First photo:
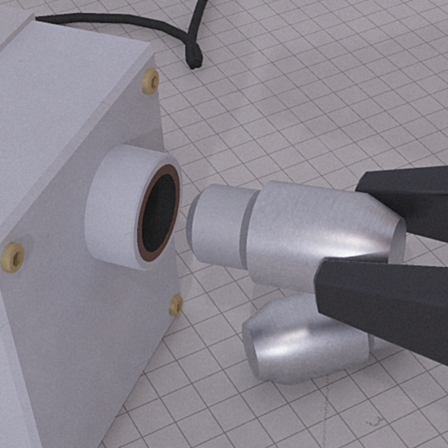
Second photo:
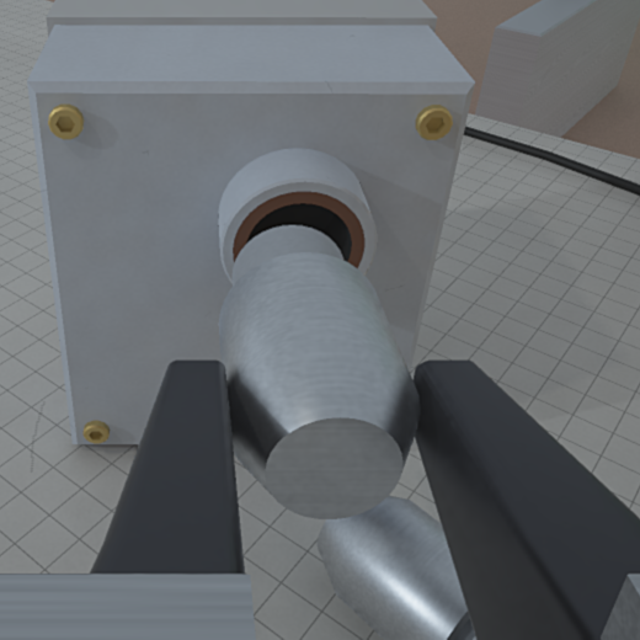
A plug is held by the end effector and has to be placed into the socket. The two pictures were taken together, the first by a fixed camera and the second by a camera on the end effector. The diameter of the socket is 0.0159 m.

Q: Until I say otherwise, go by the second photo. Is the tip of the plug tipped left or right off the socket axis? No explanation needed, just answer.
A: left
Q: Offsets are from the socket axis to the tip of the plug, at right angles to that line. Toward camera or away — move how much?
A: 4 mm away from the camera.
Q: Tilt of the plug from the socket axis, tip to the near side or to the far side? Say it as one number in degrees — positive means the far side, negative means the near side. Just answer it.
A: 5
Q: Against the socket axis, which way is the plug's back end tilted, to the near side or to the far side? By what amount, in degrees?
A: near side, 5°
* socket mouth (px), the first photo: (159, 213)
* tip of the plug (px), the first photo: (197, 221)
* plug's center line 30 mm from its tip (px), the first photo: (348, 245)
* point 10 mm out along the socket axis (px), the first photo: (205, 224)
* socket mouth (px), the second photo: (298, 249)
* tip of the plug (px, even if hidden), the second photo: (286, 268)
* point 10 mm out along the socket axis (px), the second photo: (306, 288)
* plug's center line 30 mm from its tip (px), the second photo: (319, 408)
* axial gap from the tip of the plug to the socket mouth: 10 mm
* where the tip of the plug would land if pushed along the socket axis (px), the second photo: (280, 231)
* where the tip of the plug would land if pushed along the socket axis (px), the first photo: (151, 210)
